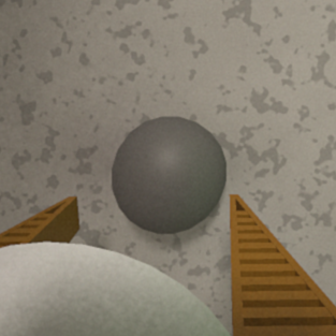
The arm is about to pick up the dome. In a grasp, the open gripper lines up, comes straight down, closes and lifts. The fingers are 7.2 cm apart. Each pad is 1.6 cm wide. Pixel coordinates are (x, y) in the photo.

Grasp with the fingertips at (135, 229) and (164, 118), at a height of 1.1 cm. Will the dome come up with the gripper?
Yes
